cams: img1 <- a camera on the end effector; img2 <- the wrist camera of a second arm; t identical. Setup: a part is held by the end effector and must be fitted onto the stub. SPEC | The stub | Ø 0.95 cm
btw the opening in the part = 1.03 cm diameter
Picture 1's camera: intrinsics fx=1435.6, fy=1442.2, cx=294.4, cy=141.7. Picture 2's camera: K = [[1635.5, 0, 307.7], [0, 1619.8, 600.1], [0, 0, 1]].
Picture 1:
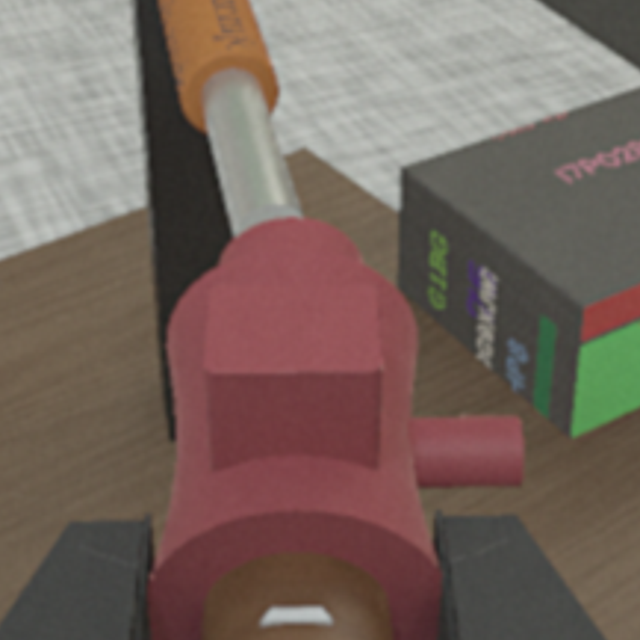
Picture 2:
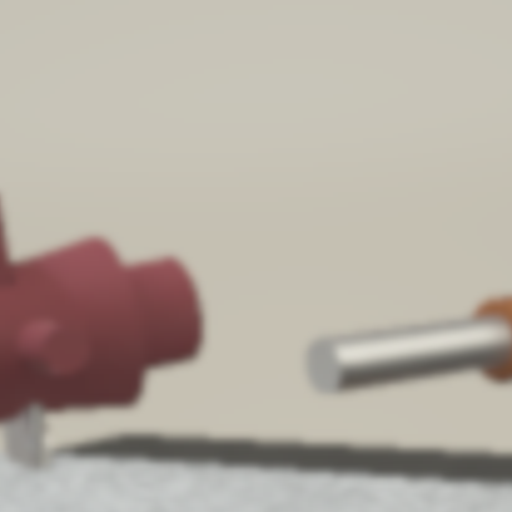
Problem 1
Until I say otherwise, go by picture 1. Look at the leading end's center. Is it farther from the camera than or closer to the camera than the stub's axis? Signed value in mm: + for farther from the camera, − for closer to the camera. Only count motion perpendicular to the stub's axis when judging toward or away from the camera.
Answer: -12

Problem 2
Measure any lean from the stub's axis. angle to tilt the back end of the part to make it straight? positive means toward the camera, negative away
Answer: +3°

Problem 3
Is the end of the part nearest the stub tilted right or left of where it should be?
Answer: right

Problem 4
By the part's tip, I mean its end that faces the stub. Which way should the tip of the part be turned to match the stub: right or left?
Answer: Left
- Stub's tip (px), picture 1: (271, 234)
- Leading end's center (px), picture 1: (291, 273)
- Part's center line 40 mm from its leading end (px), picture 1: (295, 562)
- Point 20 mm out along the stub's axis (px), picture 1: (297, 325)
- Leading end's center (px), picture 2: (180, 309)
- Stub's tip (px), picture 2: (322, 366)
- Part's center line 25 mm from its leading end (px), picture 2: (27, 338)
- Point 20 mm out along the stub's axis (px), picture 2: (223, 381)
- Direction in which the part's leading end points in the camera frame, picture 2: [0.87, -0.25, 0.43]
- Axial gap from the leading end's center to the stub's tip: 26 mm
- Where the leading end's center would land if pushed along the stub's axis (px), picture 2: (312, 294)
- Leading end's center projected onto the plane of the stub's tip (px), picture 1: (257, 158)
